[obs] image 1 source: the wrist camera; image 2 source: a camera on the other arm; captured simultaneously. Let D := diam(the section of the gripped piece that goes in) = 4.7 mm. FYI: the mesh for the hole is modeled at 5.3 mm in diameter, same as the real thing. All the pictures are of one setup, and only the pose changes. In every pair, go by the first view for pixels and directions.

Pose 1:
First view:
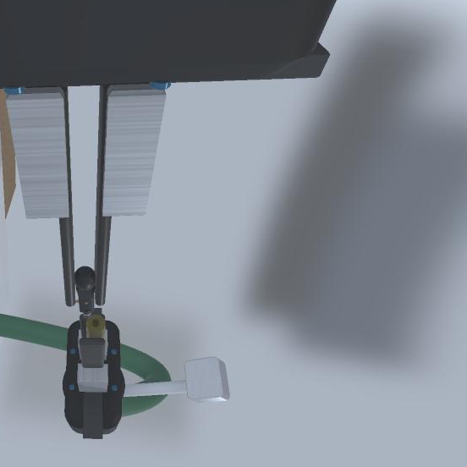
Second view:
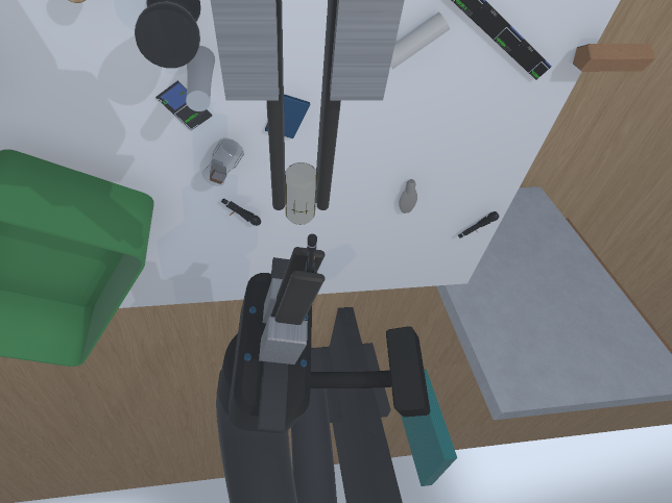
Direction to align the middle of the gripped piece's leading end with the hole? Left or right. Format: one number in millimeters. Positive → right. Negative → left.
5.0

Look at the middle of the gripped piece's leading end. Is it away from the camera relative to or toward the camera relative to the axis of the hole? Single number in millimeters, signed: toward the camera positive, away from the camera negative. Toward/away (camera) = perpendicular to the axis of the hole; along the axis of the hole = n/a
6.2

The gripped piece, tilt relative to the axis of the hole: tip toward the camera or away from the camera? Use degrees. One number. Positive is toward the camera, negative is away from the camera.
0
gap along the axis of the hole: 28.1 mm

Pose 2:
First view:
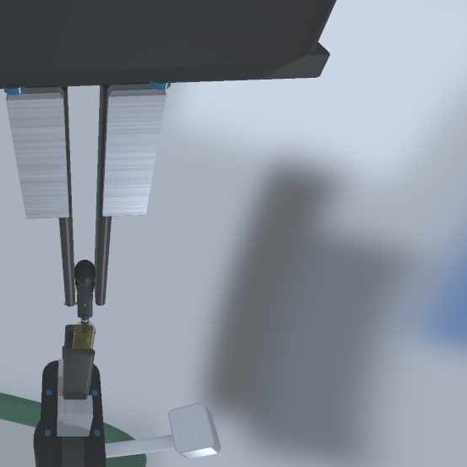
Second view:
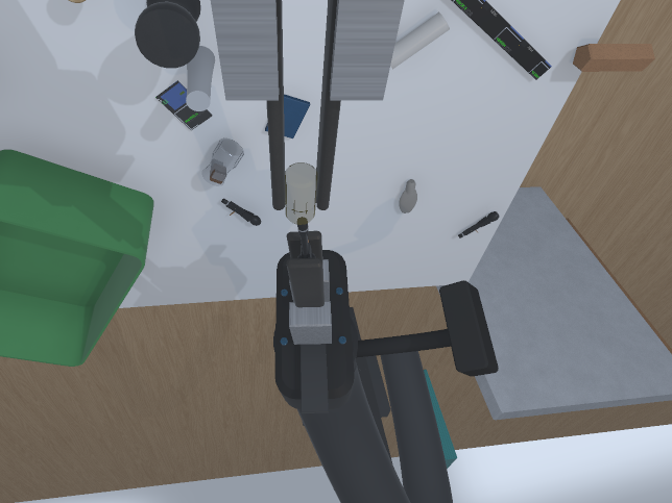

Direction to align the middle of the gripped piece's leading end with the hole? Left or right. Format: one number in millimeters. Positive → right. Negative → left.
0.4

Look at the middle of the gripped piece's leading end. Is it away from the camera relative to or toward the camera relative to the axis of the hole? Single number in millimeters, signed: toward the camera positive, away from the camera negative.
1.1

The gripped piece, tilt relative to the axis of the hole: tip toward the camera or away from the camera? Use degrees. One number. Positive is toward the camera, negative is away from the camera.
-5
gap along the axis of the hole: 7.4 mm

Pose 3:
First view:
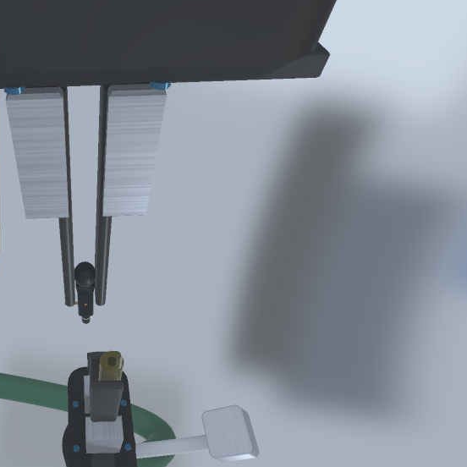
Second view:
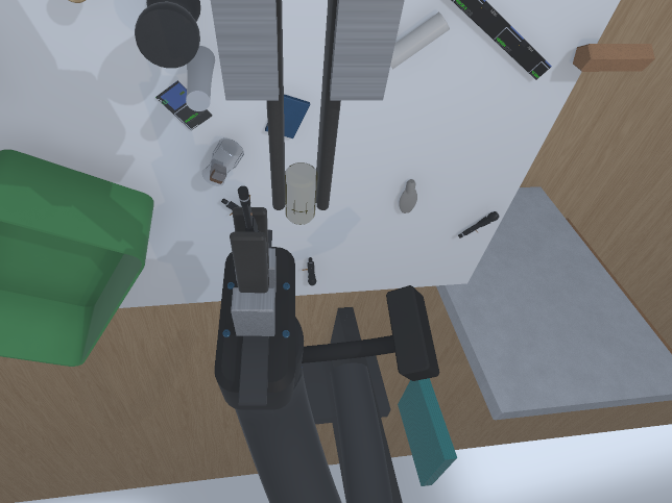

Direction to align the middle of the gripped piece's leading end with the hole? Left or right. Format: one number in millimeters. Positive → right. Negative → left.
15.1

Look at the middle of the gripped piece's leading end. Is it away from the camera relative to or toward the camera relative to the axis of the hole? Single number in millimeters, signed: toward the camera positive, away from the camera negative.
-23.7

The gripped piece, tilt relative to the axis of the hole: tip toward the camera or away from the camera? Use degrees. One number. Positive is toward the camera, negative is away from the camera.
-2
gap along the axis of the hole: 0.6 mm
